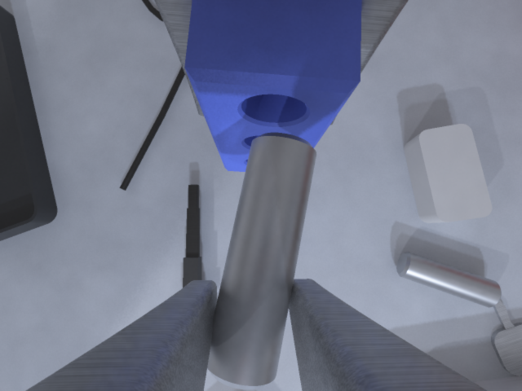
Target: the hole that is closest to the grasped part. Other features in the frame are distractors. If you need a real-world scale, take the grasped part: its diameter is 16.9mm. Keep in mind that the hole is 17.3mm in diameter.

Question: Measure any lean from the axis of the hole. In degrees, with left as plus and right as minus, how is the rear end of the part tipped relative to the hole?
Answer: +8°

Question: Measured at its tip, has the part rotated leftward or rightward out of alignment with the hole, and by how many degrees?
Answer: Rightward, 8°

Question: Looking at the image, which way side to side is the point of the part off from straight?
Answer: Right

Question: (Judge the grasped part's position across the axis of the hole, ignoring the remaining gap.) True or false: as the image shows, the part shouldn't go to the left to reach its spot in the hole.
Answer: False
